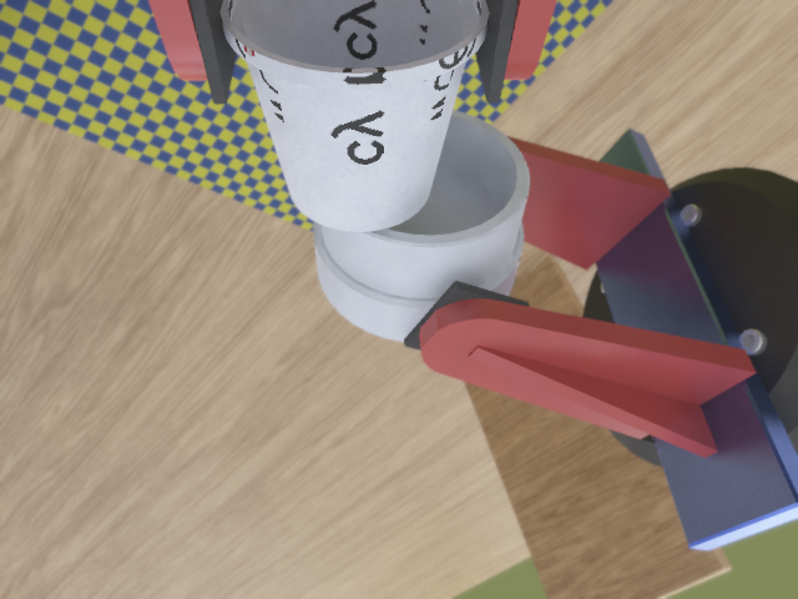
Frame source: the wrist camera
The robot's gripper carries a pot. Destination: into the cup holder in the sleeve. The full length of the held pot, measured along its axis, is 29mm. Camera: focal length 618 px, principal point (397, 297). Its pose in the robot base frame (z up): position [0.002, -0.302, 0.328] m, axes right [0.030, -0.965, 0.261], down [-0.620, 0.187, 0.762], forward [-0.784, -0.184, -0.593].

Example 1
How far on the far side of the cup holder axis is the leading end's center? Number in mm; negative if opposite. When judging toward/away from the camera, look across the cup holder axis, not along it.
-4.4
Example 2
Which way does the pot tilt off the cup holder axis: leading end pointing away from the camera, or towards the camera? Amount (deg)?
towards, 1°
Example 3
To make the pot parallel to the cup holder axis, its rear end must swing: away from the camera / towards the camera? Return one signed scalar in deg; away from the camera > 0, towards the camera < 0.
-1
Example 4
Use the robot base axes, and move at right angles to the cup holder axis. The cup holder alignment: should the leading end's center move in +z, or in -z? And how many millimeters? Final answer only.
-z, 1.5 mm
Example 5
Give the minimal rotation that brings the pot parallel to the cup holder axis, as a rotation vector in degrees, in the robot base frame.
[0, -1, 0]
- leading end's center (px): (360, 181)
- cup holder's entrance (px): (423, 167)
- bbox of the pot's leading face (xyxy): [289, 138, 430, 231]
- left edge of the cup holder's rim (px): (329, 164)
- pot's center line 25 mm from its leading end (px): (356, 29)
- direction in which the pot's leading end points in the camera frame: [-0.03, 0.63, 0.77]
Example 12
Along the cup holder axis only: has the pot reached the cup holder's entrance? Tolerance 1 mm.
yes
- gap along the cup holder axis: 0.3 mm
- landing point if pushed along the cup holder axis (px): (360, 183)
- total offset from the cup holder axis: 11.1 mm
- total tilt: 1°
